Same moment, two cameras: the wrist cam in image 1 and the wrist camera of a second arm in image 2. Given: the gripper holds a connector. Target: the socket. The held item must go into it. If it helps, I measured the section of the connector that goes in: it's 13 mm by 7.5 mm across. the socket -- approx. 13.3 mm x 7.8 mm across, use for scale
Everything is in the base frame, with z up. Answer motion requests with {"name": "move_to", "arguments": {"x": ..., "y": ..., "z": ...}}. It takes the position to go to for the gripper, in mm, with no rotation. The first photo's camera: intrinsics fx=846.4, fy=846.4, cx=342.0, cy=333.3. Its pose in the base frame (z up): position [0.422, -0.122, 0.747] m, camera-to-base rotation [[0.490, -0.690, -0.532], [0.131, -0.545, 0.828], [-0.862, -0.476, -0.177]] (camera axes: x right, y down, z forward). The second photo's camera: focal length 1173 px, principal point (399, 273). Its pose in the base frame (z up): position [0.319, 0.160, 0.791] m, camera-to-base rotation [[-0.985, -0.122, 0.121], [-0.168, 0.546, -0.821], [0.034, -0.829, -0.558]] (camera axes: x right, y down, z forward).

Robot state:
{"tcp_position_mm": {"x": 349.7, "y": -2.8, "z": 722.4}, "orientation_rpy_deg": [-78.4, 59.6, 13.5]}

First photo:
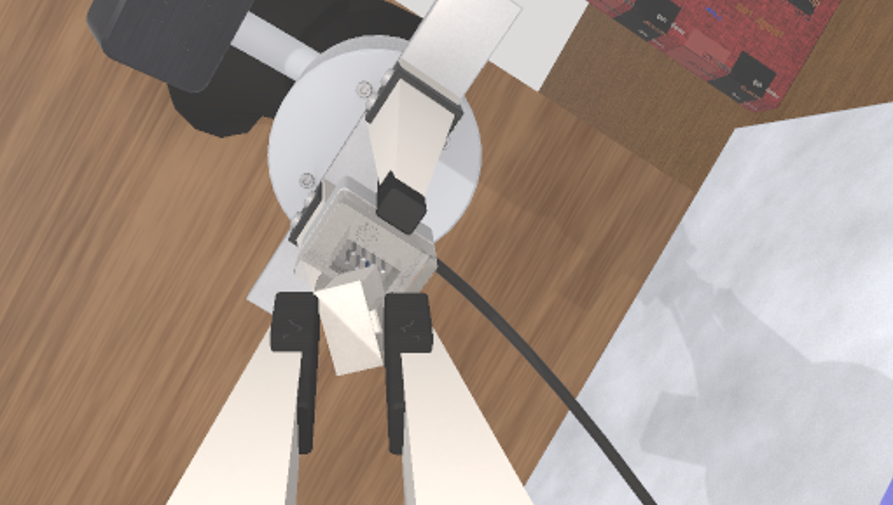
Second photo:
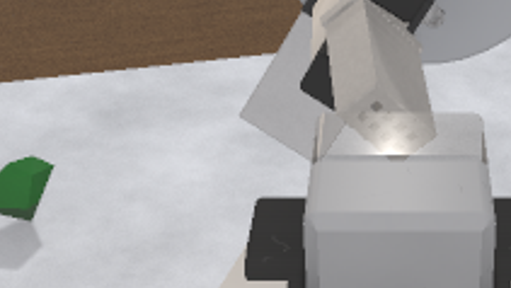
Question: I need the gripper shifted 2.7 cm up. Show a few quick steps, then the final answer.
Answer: Now at {"x": 349.7, "y": -2.8, "z": 722.4}
Move by {"x": 0.0, "y": 0.0, "z": 27.0}
x: 349.7 + 0.0 = 349.7
y: -2.8 + 0.0 = -2.8
z: 722.4 + 27.0 = 749.4
Answer: {"name": "move_to", "arguments": {"x": 349.7, "y": -2.8, "z": 749.4}}
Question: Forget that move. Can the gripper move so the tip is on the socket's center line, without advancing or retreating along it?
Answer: {"name": "move_to", "arguments": {"x": 348.0, "y": -3.1, "z": 722.6}}
